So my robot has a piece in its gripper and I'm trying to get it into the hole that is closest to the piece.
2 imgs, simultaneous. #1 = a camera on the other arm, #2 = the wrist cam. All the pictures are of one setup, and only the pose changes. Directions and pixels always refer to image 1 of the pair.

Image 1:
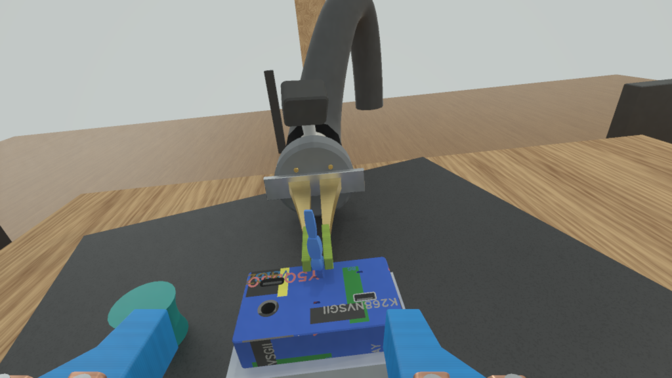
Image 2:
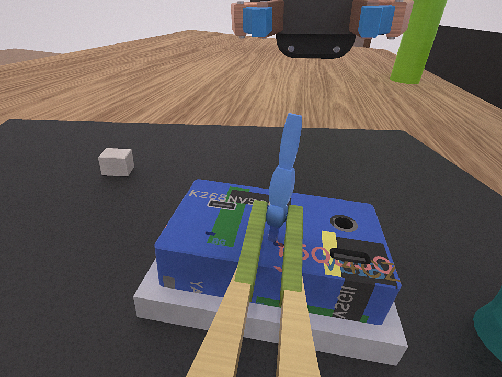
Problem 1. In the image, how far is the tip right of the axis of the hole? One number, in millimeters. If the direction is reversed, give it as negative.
2.9

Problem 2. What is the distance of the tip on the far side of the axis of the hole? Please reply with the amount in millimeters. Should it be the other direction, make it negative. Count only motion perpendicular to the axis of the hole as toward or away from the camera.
-1.6

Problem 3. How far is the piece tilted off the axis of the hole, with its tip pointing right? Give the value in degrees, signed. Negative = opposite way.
2

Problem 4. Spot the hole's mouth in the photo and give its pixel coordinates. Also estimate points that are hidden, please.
(315, 276)

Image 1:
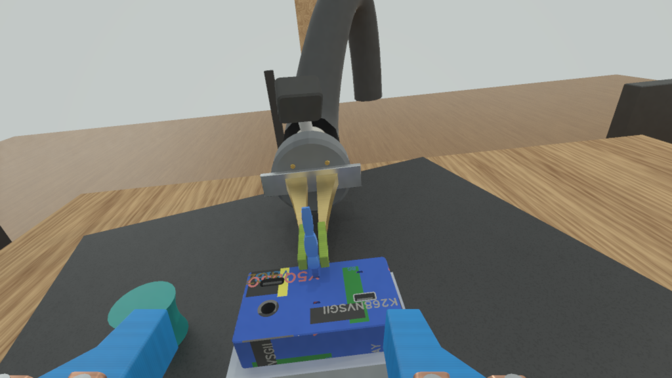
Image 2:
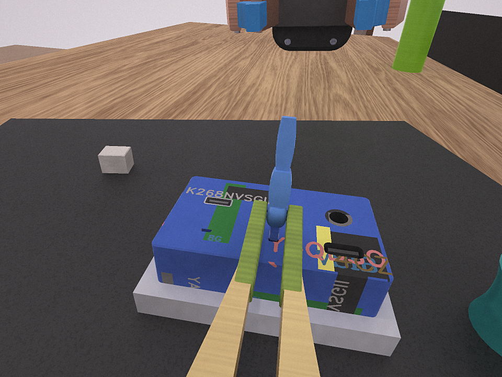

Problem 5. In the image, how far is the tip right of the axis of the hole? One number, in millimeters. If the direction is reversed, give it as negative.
0.0

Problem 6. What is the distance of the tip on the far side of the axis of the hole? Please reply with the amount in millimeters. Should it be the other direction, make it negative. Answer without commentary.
0.0

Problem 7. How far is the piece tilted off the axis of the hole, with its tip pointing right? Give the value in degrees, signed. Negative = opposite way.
0

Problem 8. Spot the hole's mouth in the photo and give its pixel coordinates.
(315, 276)
